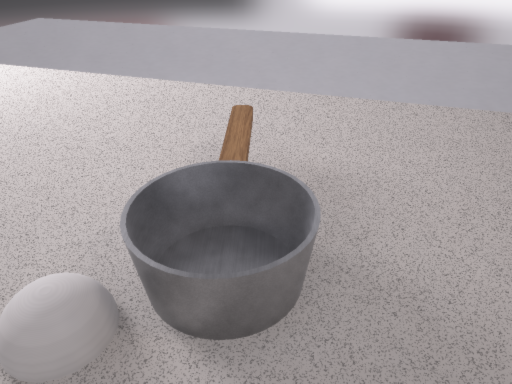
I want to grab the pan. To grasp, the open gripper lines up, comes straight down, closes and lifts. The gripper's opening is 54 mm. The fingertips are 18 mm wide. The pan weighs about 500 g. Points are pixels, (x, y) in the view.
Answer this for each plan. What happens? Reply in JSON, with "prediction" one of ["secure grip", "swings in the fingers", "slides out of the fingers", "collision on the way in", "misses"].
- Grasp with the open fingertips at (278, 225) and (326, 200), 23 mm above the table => {"prediction": "secure grip"}
